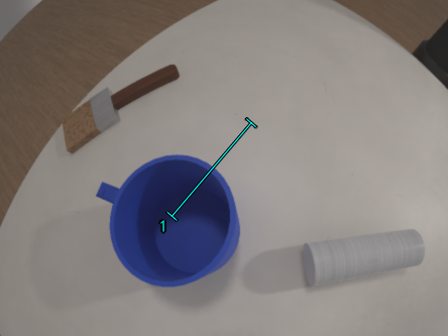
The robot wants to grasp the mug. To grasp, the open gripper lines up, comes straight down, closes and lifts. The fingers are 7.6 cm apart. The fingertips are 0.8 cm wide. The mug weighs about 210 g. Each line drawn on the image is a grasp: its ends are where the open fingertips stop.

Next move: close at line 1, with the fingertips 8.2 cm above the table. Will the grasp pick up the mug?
No.
